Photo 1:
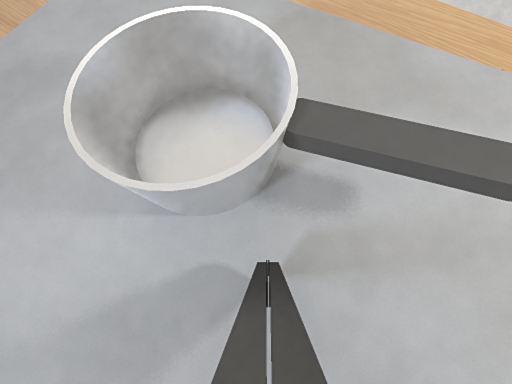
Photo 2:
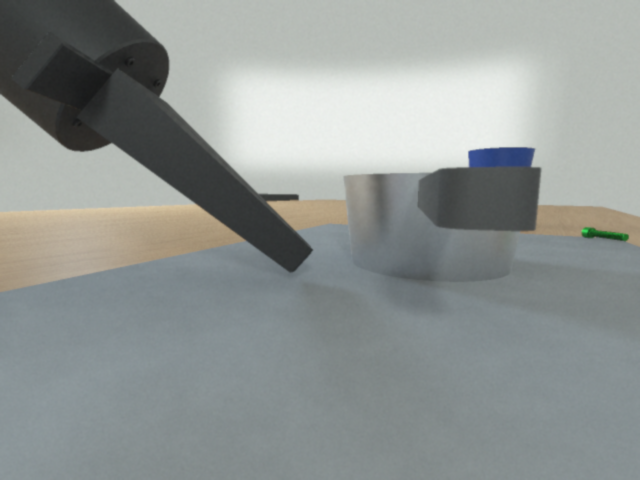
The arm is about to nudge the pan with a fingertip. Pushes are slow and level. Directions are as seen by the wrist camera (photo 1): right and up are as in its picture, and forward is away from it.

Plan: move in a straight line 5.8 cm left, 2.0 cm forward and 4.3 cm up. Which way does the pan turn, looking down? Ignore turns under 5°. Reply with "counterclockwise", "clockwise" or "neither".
clockwise
